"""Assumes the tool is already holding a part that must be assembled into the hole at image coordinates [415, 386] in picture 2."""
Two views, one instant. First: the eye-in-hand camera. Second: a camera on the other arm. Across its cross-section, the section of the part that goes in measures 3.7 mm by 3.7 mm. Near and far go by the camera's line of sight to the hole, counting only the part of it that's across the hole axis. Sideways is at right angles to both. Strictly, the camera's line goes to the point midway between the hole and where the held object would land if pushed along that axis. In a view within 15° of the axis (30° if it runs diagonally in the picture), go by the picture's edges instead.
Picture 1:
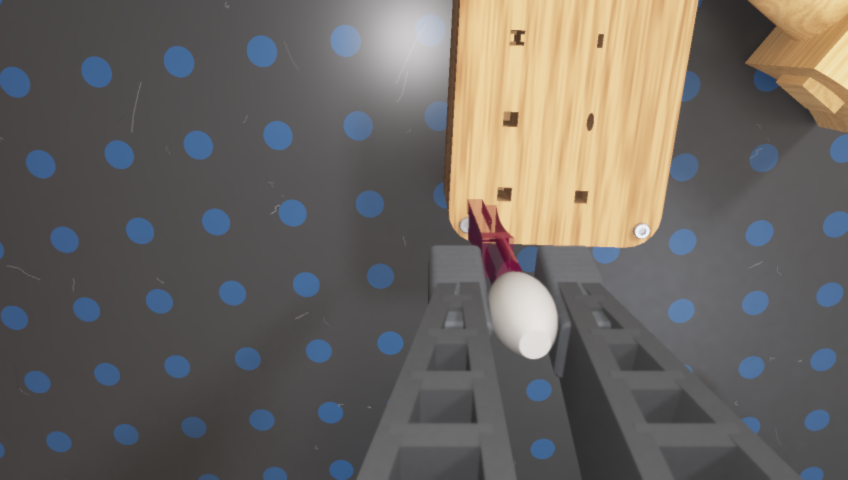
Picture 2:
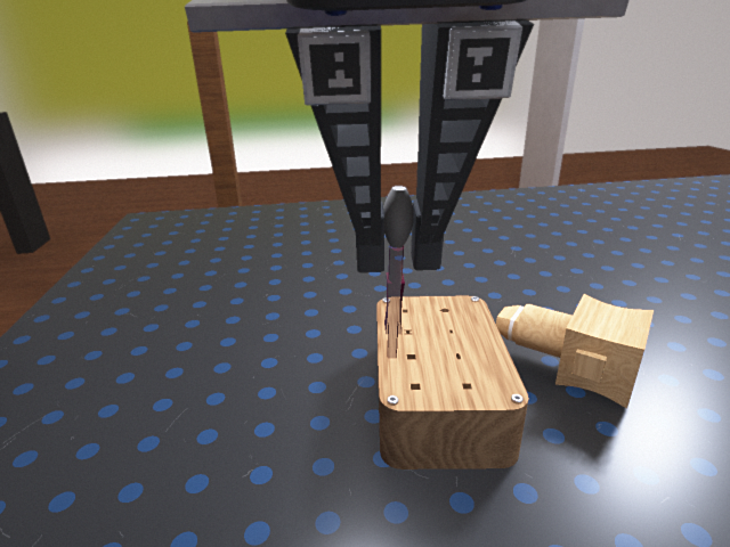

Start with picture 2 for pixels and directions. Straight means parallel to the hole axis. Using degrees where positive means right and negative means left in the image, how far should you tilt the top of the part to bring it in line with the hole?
-2.0°
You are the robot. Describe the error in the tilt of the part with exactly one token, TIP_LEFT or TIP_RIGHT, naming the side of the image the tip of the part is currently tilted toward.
TIP_LEFT
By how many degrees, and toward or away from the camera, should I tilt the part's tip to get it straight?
1.6 degrees, toward the camera.
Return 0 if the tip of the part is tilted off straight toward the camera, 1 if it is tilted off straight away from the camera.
1
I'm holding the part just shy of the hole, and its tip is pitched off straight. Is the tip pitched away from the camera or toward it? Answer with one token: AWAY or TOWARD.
AWAY
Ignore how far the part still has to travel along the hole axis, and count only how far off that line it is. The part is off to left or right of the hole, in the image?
Left
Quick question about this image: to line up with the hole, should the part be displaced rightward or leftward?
It should be displaced rightward.
